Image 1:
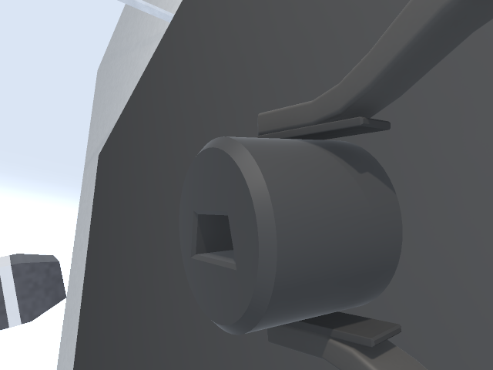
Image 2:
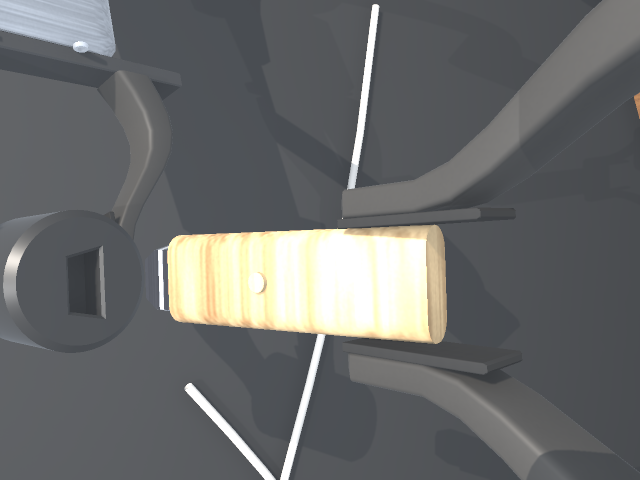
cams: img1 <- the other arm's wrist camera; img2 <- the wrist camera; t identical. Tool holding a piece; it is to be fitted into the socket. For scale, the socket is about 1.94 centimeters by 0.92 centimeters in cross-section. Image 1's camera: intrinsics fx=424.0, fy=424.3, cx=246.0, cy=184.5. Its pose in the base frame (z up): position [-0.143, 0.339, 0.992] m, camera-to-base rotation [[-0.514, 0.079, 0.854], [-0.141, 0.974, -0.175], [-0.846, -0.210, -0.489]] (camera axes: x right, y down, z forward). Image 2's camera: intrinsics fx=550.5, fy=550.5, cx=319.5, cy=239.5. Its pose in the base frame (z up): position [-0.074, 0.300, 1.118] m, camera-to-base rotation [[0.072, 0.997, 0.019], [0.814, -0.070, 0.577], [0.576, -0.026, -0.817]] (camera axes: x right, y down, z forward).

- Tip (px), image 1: (59, 274)
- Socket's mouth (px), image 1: (210, 237)
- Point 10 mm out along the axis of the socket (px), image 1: (164, 241)
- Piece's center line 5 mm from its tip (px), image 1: (26, 282)
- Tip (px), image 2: (154, 278)
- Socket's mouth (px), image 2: (86, 283)
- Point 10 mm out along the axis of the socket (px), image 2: (103, 284)
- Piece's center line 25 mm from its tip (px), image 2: (227, 279)
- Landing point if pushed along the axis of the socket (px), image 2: (97, 276)
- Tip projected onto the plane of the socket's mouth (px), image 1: (214, 255)
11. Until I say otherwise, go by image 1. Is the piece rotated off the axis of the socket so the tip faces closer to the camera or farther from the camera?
Closer
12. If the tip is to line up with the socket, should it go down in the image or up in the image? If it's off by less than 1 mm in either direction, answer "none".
Up
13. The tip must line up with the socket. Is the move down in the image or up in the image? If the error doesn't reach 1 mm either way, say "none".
Up
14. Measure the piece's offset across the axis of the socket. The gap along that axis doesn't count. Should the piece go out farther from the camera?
Yes
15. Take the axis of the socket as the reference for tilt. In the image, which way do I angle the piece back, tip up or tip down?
Tip down
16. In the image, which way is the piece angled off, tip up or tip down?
Tip up
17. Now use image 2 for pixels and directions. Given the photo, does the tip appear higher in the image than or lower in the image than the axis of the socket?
Higher
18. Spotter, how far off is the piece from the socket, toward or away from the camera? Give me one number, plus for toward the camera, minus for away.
-3.3 mm
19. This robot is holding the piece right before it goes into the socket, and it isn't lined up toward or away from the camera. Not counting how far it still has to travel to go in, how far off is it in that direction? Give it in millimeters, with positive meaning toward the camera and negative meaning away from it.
-3.3 mm
